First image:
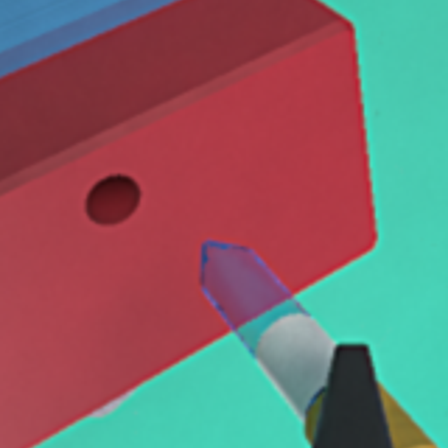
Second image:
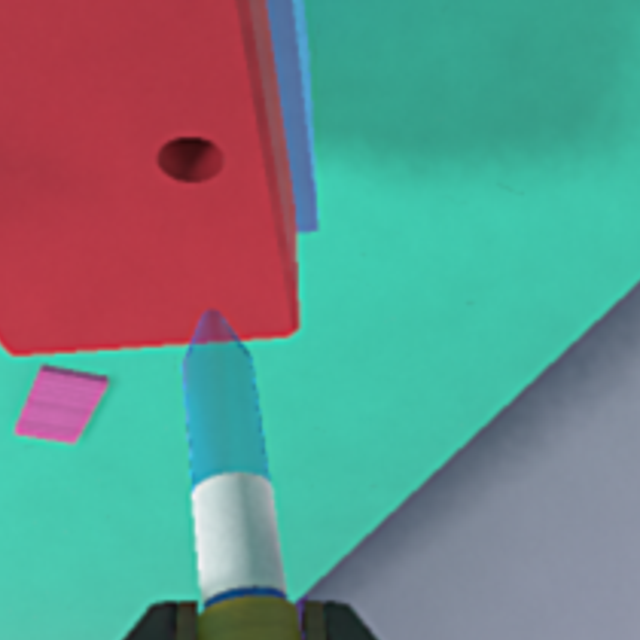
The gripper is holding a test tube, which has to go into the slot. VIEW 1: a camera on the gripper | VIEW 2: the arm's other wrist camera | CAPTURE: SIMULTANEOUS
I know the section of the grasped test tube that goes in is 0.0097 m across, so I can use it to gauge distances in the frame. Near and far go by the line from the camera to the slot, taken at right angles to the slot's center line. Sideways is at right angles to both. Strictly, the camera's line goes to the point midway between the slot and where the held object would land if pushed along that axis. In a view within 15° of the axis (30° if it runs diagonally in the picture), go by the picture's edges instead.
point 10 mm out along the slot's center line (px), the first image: [138, 230]
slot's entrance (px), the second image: [190, 160]
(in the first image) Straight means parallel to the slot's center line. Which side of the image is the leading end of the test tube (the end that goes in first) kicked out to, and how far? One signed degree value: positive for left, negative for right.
-1.8°
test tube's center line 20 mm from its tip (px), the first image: [263, 313]
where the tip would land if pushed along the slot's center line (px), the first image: [141, 172]
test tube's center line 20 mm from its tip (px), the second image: [225, 436]
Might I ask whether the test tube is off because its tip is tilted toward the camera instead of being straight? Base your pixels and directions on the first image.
No
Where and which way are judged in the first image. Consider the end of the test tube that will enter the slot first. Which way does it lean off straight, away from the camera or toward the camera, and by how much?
Away from the camera, 7.8°
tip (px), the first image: [208, 246]
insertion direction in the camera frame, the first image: [-0.57, -0.59, 0.57]
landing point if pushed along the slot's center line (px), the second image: [214, 186]
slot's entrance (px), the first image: [113, 200]
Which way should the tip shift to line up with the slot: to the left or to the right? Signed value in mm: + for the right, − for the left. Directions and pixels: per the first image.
-6.8
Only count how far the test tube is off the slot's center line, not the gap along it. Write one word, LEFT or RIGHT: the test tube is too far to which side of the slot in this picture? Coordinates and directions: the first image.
RIGHT
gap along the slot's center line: 23.8 mm
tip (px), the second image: [211, 314]
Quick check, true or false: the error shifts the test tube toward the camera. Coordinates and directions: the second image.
False
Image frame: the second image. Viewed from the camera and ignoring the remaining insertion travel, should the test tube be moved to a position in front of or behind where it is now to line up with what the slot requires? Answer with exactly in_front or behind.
in_front
